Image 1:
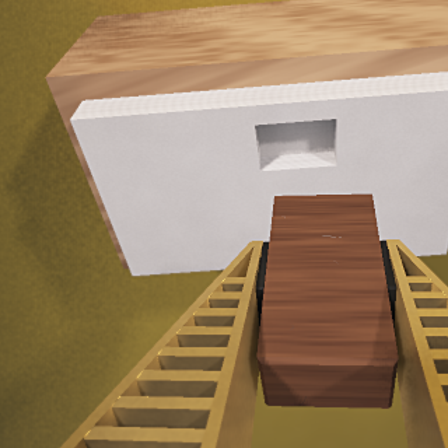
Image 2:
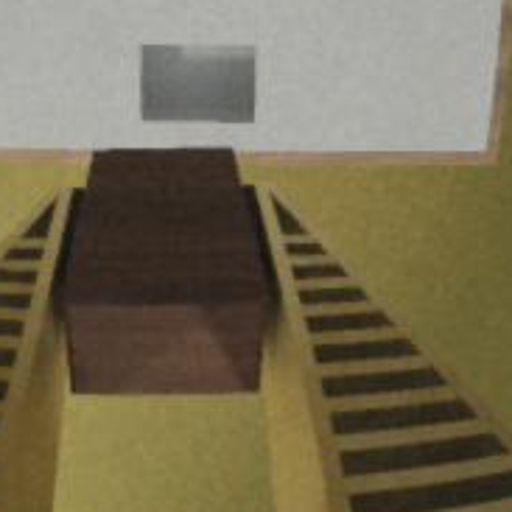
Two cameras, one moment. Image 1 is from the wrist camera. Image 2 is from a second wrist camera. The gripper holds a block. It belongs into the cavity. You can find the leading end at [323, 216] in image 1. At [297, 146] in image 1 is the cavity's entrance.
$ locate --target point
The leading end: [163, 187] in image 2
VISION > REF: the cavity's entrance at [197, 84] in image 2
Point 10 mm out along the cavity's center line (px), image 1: [299, 164]
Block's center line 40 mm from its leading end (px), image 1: [326, 371]
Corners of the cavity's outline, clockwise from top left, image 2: [138, 44], [256, 44], [254, 122], [140, 121]
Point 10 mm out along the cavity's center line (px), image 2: [196, 98]
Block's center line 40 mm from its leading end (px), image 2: [165, 337]
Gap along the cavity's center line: 40 mm
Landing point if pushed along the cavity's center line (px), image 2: [177, 109]
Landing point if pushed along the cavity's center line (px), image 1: [310, 129]
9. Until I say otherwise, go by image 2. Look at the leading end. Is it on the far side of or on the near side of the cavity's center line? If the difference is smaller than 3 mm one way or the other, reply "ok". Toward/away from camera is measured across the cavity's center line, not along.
Far side
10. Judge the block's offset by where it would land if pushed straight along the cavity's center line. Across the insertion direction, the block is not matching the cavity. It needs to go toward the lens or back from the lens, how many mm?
Toward the lens, 6 mm.
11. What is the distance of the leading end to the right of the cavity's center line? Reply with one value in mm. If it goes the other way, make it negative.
-3
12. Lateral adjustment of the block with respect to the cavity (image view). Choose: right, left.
Right
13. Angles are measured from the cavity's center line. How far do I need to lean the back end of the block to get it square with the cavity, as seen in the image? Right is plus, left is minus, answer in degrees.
-5°
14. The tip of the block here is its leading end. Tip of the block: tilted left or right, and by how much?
Left by 5°
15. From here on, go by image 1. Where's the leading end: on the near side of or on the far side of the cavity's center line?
Near side
